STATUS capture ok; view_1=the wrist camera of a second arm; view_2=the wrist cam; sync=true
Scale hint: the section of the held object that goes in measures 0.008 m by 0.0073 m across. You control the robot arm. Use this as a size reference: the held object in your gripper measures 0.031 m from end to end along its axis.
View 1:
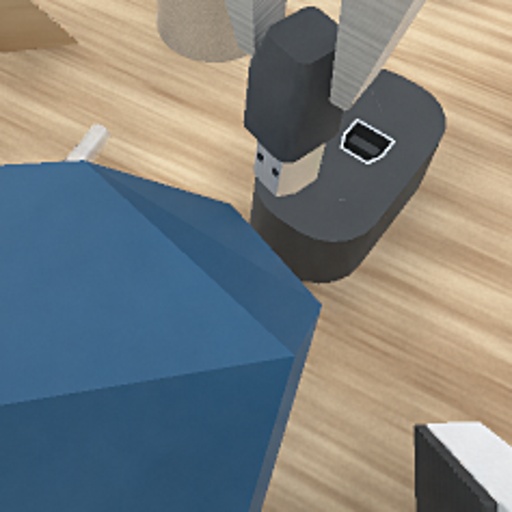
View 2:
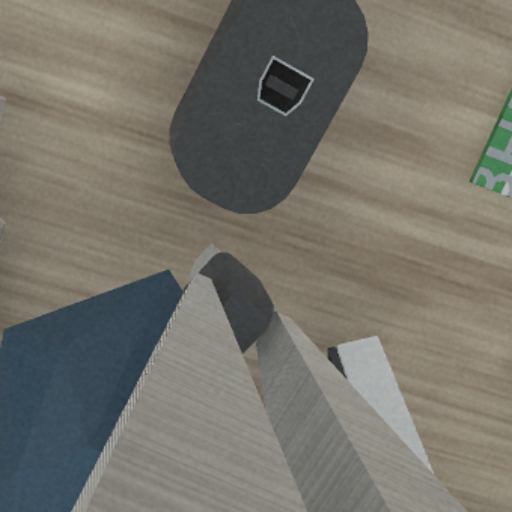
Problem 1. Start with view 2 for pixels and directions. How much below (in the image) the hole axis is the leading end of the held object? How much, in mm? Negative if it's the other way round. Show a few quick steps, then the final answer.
Tip at (213, 271), hole at (282, 87)
Gap along the axis ≈ 25.7 mm
Pushed straight in, it lands at (199, 236)
Its miss has a component of 147.3 px toward the bottom of the picture
Scale that way ≈ 5.03 px/mm
Offset = 147.3 / 5.03 = 29.3 mm
=> 29.3
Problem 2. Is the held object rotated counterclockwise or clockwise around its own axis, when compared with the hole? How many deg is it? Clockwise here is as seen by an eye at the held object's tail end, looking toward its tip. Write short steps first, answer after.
Across its tip, its midline runs from (200, 286) to (227, 256)
Matched to the hole, that would run from (204, 288) to (223, 253)
So it's rolled about 14° clockwise
=> 14 deg clockwise
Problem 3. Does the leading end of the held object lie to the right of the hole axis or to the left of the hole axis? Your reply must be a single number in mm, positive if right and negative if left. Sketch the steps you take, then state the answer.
Tip at (213, 271), hole at (282, 87)
Gap along the axis ≈ 25.7 mm
Pushed straight in, it lands at (199, 236)
Its miss has a component of 81.2 px left
Scale that way ≈ 4.96 px/mm
Offset = 81.2 / 4.96 = 16.4 mm
=> -16.4
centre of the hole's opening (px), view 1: (365, 142)
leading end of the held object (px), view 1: (282, 174)
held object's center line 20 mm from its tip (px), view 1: (297, 90)
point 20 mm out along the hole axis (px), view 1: (386, 77)
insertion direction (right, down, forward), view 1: [-0.02, 0.55, 0.83]
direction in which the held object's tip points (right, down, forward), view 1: [-0.03, 0.55, 0.83]
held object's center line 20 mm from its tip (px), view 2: (227, 305)
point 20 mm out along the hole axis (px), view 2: (302, 100)
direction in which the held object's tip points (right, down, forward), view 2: [-0.11, -0.37, 0.92]
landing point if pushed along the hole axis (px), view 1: (268, 252)
